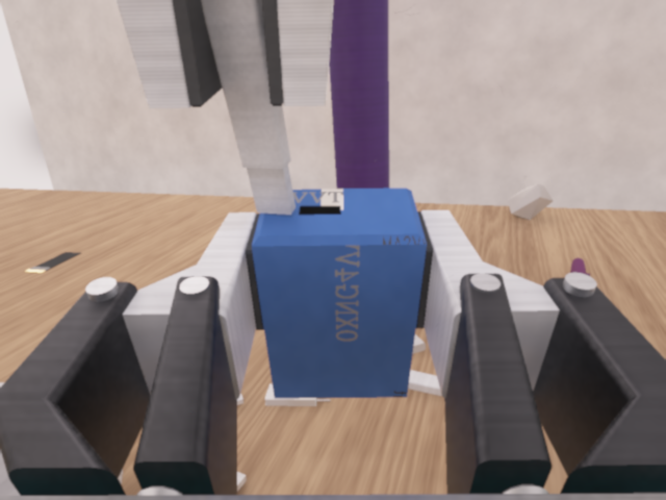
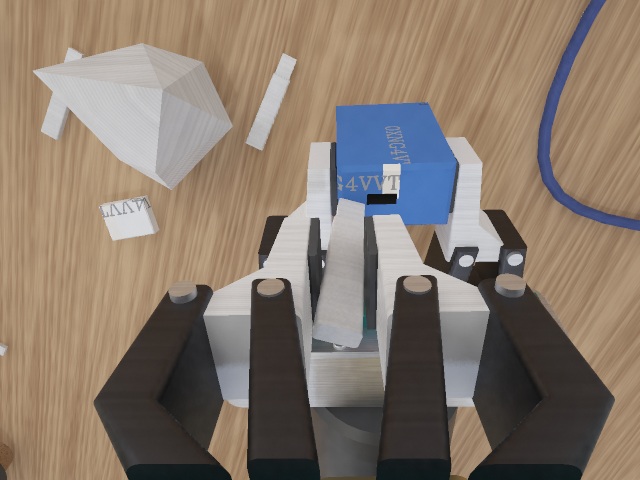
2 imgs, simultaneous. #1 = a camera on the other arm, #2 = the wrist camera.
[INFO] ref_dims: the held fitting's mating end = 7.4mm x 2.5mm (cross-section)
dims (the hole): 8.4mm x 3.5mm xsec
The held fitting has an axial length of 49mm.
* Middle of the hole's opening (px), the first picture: (320, 210)
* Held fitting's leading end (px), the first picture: (276, 210)
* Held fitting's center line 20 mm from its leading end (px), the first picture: (255, 111)
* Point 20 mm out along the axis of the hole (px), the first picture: (316, 112)
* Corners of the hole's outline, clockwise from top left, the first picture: (299, 206), (340, 205), (341, 214), (298, 215)
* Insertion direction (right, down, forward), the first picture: [0.02, 0.81, 0.59]
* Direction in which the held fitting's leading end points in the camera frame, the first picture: [0.11, 0.81, 0.58]
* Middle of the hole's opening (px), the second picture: (381, 199)
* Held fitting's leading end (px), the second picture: (351, 204)
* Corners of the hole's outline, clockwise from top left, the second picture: (366, 194), (397, 193), (396, 203), (366, 204)
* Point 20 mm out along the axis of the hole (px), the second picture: (388, 242)
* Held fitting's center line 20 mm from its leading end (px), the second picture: (346, 247)
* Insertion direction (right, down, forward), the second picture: [0.03, -0.60, 0.80]
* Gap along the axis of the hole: 0.6 mm
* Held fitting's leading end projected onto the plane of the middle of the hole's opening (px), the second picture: (351, 203)
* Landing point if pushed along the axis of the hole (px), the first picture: (276, 213)

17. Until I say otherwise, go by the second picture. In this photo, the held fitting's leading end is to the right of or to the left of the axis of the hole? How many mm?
Left, 8.7 mm

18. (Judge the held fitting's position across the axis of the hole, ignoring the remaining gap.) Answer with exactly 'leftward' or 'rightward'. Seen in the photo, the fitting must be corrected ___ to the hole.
rightward

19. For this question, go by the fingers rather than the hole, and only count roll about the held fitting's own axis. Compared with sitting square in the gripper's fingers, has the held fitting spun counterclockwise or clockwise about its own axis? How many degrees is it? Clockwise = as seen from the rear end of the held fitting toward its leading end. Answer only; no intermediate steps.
Clockwise, 16°

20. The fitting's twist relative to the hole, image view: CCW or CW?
CW

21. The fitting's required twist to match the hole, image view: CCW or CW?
CCW

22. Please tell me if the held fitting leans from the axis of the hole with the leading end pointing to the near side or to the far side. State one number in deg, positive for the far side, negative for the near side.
1

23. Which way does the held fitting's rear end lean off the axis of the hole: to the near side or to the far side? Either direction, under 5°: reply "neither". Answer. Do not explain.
neither

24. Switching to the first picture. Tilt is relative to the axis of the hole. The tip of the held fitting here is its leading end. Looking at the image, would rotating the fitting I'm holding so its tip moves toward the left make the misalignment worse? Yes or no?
No

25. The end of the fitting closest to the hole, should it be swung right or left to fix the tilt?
It should be swung left.
